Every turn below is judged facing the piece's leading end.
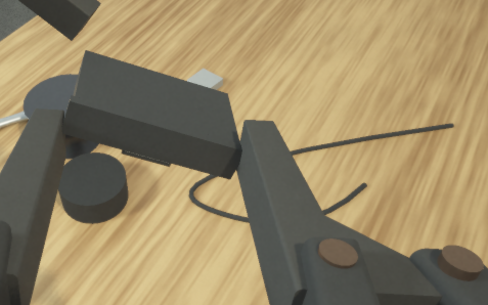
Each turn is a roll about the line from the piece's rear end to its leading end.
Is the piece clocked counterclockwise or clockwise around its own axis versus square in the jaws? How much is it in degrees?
counterclockwise, 16 degrees
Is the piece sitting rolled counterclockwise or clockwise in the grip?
counterclockwise
